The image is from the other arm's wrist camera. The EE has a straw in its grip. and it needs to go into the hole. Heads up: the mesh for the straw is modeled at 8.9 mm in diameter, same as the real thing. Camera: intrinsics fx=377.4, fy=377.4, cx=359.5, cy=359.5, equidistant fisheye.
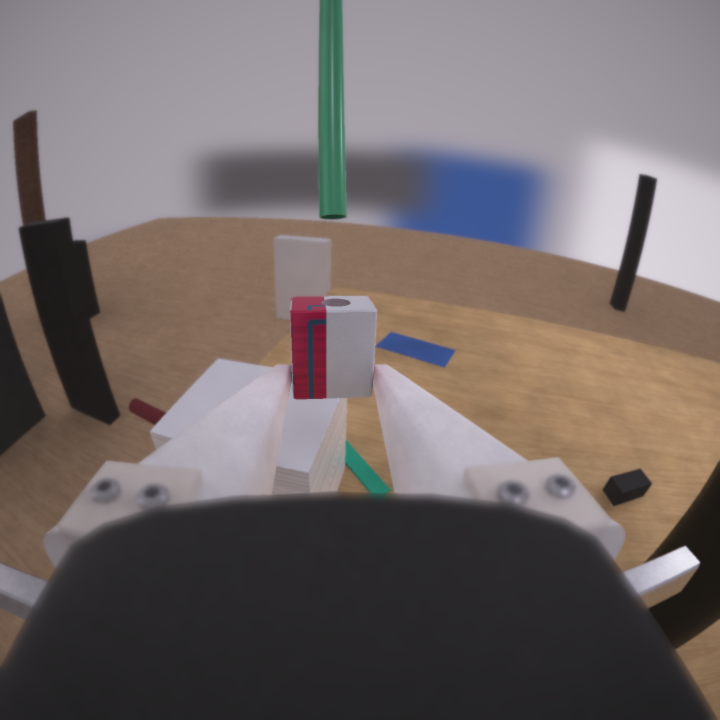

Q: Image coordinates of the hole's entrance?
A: (336, 302)
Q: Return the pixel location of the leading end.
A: (333, 217)
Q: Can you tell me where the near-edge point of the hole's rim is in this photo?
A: (336, 306)
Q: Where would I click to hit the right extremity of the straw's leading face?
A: (346, 216)
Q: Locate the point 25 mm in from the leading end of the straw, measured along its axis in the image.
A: (331, 145)
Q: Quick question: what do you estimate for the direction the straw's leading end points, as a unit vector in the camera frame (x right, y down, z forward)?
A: [0.03, 0.98, 0.18]
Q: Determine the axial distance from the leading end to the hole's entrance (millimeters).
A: 28.7
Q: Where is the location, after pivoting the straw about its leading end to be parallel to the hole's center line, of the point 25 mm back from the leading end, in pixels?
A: (335, 141)
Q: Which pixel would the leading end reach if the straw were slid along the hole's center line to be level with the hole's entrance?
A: (331, 301)
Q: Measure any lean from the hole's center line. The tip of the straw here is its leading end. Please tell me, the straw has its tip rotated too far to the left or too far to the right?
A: Too far to the right.
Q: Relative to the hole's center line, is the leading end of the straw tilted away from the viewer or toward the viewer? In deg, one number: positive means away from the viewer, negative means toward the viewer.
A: -14.3
